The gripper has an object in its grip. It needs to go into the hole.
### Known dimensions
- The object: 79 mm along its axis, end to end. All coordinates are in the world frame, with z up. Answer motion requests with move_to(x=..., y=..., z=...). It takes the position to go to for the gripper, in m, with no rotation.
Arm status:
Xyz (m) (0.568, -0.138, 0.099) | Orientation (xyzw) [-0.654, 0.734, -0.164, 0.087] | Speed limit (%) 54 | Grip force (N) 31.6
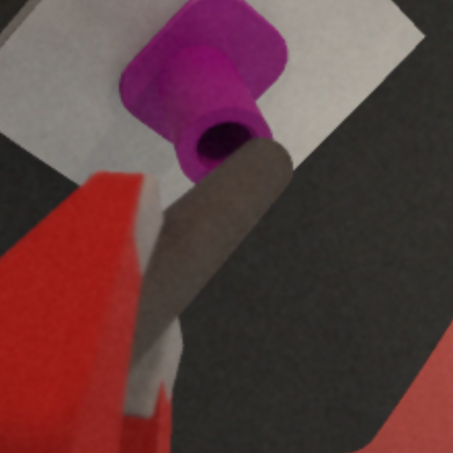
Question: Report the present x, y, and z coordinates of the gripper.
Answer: (0.568, -0.138, 0.099)
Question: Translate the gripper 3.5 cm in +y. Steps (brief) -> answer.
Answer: Now at (0.568, -0.138, 0.099)
Move by (0.000, 0.035, 0.000)
x: 0.568 + 0.000 = 0.568
y: -0.138 + 0.035 = -0.103
z: 0.099 + 0.000 = 0.099
Final answer: move_to(x=0.568, y=-0.103, z=0.099)
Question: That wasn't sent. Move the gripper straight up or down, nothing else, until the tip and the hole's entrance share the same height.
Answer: move_to(x=0.568, y=-0.138, z=0.091)
